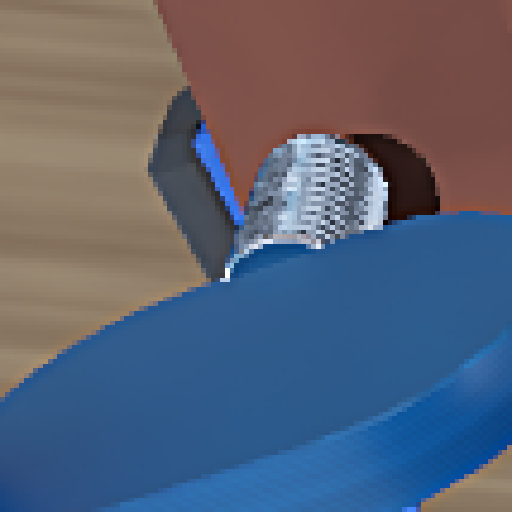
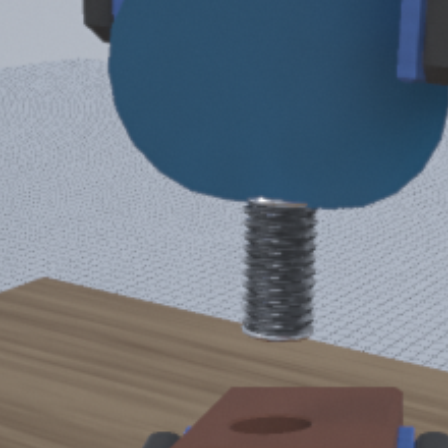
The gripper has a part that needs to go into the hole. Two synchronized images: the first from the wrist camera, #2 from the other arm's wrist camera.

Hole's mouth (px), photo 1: (371, 199)
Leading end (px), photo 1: (322, 191)
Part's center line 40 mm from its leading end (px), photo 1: (243, 467)
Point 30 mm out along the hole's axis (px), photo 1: (267, 338)
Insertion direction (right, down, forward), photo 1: [0.18, -0.38, 0.91]
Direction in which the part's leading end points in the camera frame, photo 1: [0.04, -0.48, 0.88]
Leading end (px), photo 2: (277, 331)
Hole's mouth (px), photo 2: (270, 423)
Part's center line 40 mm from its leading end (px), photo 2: (285, 8)
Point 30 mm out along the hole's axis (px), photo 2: (259, 190)
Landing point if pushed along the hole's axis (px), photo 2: (281, 415)
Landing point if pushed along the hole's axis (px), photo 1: (359, 145)
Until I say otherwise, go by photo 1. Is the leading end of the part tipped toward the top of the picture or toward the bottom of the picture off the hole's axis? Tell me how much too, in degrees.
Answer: Up, 5.9°
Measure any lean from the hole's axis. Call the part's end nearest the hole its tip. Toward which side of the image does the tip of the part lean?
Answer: Left
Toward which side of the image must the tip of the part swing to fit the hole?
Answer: Right
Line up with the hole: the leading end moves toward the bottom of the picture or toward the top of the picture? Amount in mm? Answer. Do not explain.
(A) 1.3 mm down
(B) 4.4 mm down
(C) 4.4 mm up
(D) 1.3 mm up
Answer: B
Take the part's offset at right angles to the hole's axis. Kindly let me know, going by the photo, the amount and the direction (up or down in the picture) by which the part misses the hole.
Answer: Up, 4.4 mm
